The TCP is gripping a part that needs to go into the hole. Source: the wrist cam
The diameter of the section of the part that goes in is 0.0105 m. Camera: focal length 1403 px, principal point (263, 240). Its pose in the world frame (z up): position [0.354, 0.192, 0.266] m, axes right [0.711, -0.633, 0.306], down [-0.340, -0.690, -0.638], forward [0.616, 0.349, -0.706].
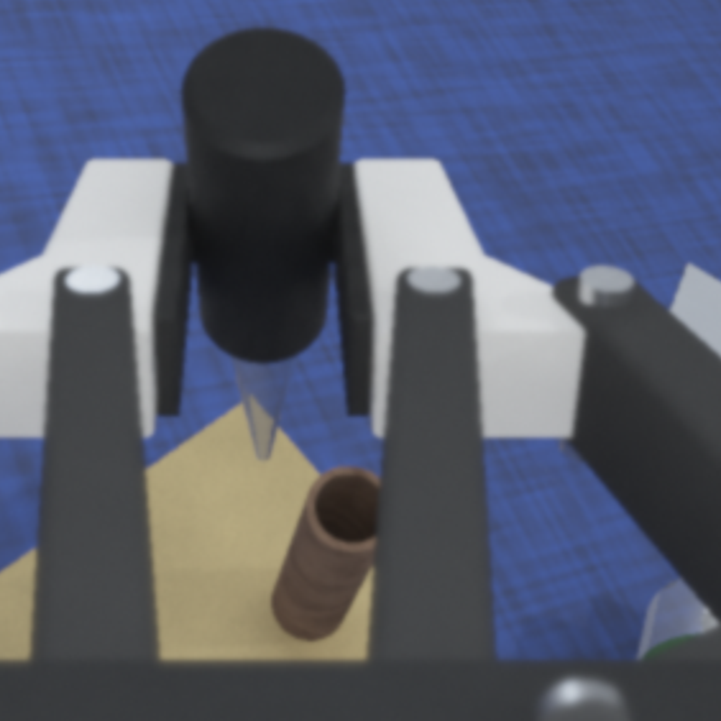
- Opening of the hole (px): (350, 508)
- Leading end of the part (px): (263, 454)
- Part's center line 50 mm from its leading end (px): (263, 288)
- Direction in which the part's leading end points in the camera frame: [0.00, 0.52, 0.86]
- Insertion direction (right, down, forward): [-0.11, 0.53, 0.84]
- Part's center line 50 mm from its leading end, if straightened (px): (310, 283)
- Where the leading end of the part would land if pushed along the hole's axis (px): (249, 504)

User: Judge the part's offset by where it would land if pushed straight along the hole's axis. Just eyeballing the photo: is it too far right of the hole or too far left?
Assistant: It's too far left.

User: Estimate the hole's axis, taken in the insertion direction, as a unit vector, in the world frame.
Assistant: [0.26, 0.00, -0.96]

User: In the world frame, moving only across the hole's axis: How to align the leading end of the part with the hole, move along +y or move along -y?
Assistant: -y

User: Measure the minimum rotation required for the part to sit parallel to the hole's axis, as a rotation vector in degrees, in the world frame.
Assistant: [3, 5, 1]

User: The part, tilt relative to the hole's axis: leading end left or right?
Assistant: Right

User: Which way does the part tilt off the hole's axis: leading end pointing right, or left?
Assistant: Right

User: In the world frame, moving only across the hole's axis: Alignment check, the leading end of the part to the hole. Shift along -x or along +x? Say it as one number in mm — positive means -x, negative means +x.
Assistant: -12.1

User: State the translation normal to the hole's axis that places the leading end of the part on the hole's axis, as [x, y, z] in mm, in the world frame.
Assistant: [12.1, -10.2, 3.3]

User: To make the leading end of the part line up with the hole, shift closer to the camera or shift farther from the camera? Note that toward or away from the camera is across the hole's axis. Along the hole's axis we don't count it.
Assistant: Farther

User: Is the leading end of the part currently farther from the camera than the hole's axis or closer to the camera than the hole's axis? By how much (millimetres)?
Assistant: Closer, 5.5 mm

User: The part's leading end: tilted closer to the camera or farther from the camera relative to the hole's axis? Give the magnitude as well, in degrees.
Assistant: Farther, 3°

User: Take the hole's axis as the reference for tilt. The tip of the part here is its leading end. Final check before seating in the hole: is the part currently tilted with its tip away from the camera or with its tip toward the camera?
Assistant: It is tilted with its tip 3° away from the camera.
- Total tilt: 6°
